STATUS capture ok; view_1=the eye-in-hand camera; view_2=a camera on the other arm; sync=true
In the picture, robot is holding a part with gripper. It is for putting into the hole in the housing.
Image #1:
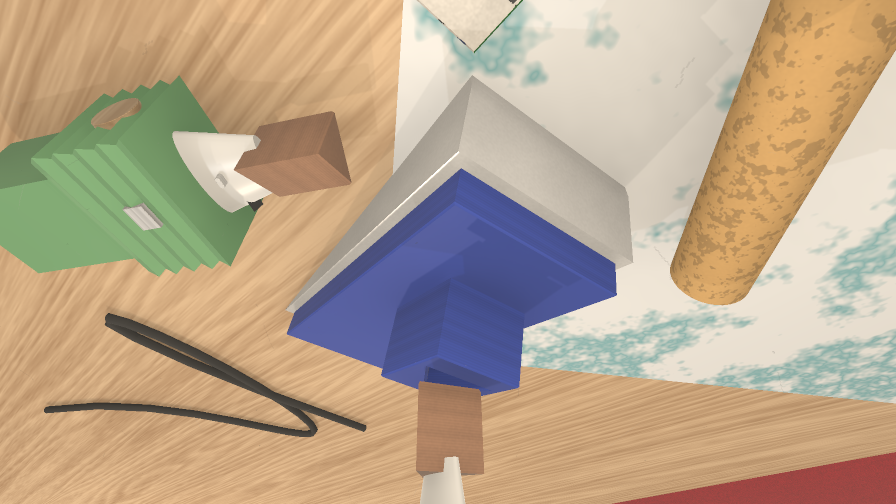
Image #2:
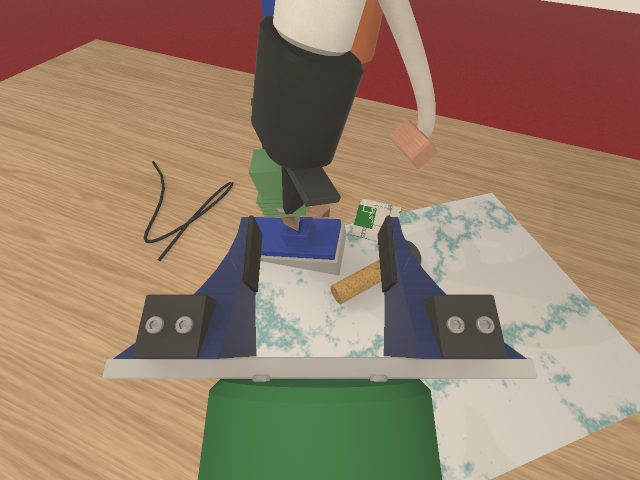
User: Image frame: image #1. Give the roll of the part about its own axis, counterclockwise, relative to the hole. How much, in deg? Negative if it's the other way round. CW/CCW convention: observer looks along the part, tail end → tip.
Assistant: 7

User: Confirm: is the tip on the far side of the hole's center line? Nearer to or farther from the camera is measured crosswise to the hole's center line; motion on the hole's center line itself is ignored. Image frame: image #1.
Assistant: Yes

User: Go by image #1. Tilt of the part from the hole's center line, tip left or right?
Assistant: Left

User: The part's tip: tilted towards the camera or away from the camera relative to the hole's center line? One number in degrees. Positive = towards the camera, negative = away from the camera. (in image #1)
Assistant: 1

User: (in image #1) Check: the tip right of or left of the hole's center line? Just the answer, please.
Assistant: Left

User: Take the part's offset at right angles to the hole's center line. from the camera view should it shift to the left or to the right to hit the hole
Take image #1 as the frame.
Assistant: to the right
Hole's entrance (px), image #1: (446, 382)
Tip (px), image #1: (441, 389)
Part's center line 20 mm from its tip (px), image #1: (441, 475)
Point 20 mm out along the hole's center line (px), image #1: (433, 466)
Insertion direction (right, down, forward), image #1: [0.16, -0.83, 0.54]
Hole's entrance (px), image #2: (296, 225)
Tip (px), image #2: (294, 224)
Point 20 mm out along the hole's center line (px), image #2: (291, 212)
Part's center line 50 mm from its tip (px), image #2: (281, 193)
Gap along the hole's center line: 1.6 mm
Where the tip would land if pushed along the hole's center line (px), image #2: (294, 225)
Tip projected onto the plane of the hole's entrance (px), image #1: (442, 383)

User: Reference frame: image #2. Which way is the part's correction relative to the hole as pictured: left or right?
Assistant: Right

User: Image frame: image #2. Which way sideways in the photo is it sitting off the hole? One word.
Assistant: left
